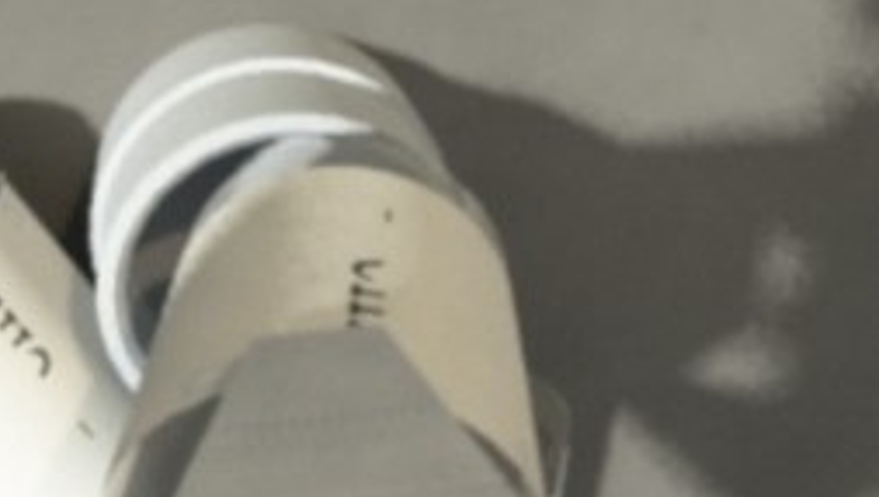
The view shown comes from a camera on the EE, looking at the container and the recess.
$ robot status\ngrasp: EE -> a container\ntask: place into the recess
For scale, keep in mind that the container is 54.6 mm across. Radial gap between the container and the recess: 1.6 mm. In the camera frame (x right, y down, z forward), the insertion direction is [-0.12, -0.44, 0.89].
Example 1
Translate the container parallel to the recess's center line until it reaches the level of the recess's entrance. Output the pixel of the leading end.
[338, 267]
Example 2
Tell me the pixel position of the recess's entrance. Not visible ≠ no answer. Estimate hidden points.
[290, 296]
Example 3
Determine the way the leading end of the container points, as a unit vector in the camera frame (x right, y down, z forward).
[0.08, -0.46, 0.88]
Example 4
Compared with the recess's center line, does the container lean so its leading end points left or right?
right
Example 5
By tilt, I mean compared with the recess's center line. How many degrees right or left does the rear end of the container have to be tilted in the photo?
11° right.
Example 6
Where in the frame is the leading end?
[344, 285]
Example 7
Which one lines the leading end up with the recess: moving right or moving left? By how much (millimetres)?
left, 9.5 mm
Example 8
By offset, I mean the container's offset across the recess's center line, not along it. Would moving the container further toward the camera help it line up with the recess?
No
